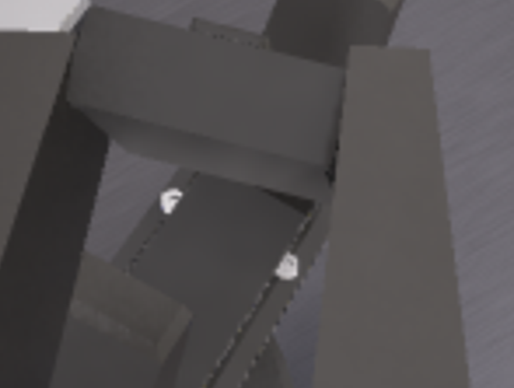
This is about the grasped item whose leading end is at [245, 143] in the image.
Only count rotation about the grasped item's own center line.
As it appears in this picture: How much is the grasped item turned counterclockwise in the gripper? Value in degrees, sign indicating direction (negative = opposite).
-12.4
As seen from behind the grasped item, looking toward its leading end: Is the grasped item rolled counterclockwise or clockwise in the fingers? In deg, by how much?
clockwise, 12.4°
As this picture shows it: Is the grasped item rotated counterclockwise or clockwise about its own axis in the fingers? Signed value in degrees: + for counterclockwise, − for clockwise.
-12.4
